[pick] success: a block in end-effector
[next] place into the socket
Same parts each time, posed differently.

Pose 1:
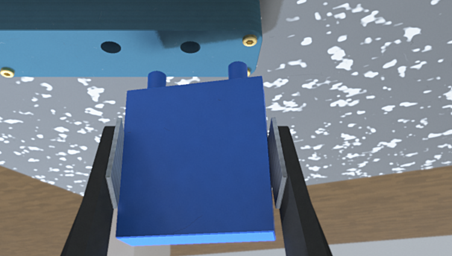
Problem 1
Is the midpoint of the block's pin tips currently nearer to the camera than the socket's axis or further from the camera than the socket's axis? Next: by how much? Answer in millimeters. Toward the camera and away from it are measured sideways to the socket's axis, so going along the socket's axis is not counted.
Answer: 2 mm nearer

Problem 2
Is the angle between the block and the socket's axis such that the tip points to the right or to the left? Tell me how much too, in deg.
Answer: 0 deg

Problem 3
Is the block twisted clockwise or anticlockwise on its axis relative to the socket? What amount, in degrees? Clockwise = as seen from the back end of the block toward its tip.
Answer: 12 deg anticlockwise

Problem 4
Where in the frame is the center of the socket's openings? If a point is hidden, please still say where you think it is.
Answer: [150, 47]

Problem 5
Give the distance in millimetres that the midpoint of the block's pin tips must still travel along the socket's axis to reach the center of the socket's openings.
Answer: 12 mm

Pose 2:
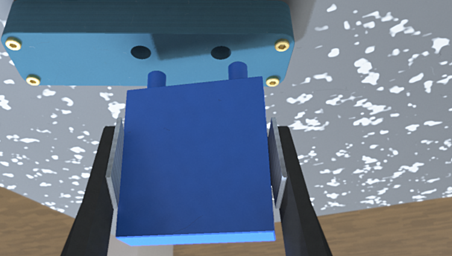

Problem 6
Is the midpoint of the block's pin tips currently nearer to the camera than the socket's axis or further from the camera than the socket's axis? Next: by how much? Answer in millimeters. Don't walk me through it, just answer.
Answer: 0 mm

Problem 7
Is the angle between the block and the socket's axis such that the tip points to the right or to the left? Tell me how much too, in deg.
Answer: 1 deg left

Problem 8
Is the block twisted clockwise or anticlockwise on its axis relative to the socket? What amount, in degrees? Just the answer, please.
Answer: 11 deg anticlockwise

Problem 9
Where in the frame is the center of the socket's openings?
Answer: [180, 52]

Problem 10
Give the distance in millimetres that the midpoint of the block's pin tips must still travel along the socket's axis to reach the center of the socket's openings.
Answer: 9 mm

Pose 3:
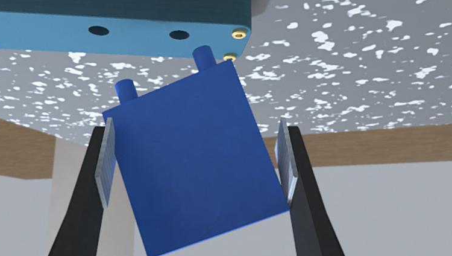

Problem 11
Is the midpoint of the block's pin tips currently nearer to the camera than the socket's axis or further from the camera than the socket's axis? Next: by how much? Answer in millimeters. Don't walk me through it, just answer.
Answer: 8 mm nearer

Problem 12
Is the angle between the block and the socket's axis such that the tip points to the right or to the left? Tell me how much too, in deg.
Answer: 20 deg left

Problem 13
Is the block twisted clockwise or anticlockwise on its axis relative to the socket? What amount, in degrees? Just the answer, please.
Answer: 18 deg anticlockwise

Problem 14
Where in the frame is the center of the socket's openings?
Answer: [139, 32]

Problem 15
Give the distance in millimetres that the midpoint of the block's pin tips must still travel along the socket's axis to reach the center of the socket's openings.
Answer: 17 mm

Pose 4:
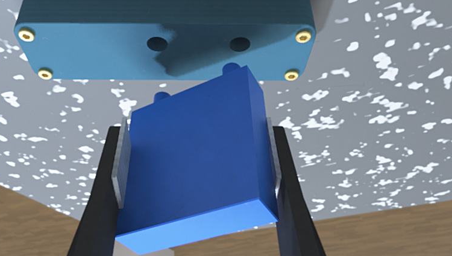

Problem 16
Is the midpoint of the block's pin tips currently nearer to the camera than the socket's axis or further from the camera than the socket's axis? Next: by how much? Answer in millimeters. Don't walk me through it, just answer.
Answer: 14 mm further

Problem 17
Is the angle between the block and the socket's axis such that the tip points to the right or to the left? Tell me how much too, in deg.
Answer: 1 deg right

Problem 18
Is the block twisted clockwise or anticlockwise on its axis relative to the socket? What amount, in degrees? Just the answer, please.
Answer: 30 deg anticlockwise

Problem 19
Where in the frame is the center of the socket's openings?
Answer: [198, 44]

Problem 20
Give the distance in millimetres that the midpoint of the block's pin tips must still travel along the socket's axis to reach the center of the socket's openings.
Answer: 9 mm
